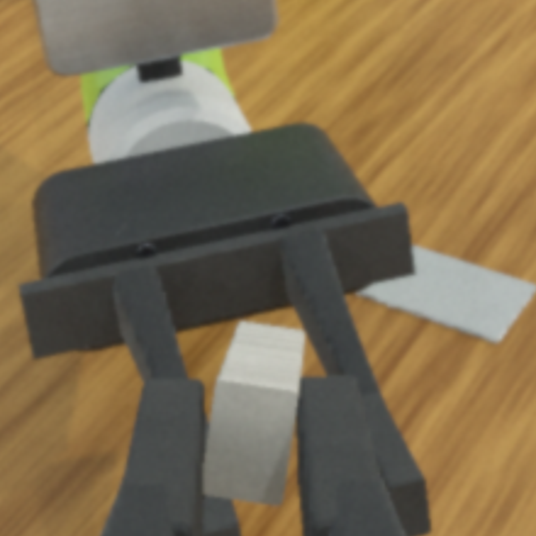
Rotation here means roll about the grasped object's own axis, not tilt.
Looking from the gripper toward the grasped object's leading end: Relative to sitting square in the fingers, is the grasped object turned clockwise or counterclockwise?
Clockwise
